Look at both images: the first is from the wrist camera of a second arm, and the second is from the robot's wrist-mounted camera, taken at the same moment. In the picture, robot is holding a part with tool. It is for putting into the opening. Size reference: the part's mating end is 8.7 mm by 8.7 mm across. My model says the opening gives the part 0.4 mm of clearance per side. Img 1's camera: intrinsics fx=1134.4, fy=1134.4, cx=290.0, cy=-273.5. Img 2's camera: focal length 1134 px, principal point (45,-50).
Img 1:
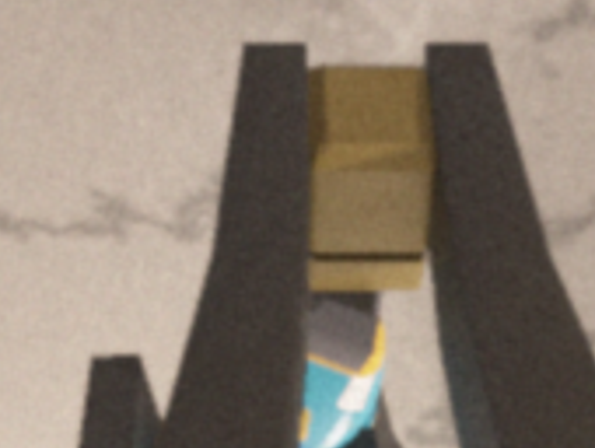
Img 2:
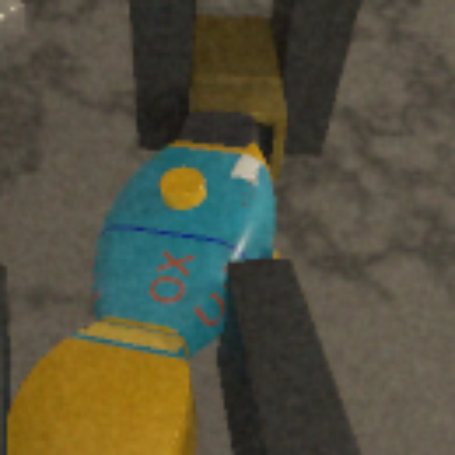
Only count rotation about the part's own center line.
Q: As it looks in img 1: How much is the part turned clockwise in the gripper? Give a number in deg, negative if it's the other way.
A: 11

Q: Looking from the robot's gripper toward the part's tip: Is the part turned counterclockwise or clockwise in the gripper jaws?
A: counterclockwise
